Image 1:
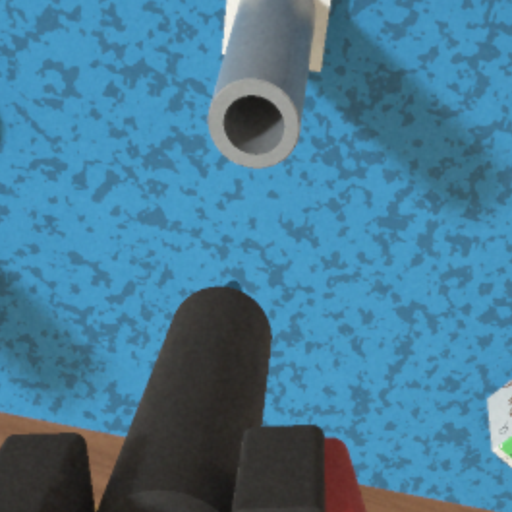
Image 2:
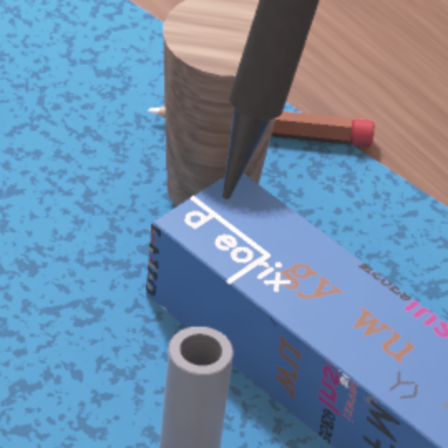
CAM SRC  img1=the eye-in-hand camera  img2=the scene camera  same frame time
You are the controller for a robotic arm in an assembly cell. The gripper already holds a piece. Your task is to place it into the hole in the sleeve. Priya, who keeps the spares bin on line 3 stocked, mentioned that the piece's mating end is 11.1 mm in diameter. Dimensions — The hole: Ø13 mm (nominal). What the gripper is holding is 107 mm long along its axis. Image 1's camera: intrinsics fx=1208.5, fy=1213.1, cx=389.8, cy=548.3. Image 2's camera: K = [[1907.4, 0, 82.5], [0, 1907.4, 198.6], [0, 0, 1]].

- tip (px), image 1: (233, 286)
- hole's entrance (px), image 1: (254, 125)
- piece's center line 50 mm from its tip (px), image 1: (211, 377)
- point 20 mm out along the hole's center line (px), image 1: (245, 167)
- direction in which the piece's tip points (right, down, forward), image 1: [-0.05, -0.44, 0.90]
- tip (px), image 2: (226, 197)
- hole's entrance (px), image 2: (201, 349)
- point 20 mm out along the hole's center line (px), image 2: (206, 305)
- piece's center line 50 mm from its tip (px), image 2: (275, 41)
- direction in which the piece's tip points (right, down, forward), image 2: [-0.23, 0.83, 0.51]
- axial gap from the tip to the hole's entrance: 65.9 mm
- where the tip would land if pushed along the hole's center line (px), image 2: (207, 352)
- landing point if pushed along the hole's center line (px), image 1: (264, 125)
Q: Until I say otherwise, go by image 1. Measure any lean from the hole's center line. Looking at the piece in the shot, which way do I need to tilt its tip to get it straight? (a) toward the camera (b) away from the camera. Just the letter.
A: a
